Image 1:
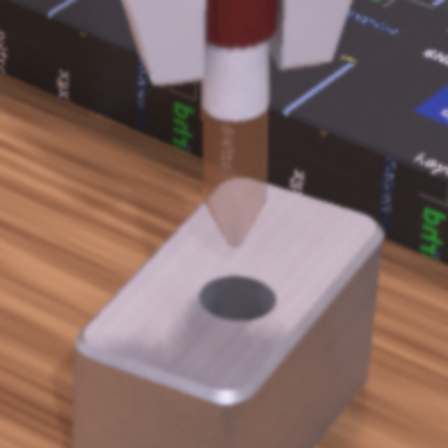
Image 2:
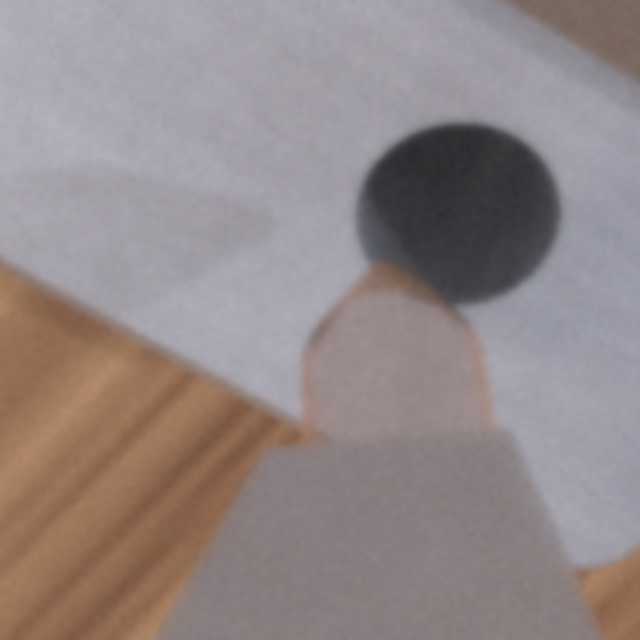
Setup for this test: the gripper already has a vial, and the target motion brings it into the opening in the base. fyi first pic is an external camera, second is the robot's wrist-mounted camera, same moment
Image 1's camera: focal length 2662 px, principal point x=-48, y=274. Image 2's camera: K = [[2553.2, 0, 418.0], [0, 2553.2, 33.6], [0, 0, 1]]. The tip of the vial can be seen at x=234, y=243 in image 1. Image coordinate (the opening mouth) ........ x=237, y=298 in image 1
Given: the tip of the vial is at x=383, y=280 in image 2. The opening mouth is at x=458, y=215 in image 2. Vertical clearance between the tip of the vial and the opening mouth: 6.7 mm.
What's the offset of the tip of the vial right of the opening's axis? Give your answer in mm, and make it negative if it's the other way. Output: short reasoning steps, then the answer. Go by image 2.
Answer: Tip at x=383, y=280, opening at x=458, y=215
Gap along the axis ≈ 6.7 mm
Pushed straight in, it lands at x=376, y=221
Its miss has a component of 81.6 px left
Scale that way ≈ 18.31 px/mm
Offset = 81.6 / 18.31 = 4.5 mm
Final answer: -4.5
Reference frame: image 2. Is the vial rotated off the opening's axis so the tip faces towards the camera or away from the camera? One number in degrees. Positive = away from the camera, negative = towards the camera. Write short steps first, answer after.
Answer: If it were straight, the vial would be seen about 29° from end-on
It's seen about 32° from end-on
Its tail end leans 32 - 29 = 3° away from the camera, so its tip points towards the camera
Final answer: -3
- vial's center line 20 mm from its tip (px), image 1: x=235, y=128
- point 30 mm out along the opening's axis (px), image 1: x=250, y=124
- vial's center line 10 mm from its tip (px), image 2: x=395, y=389
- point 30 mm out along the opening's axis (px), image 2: x=512, y=528
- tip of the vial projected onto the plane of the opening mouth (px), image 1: x=232, y=280
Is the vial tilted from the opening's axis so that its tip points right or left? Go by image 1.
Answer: right
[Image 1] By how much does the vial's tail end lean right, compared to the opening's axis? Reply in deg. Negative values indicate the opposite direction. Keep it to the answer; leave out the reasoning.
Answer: -3
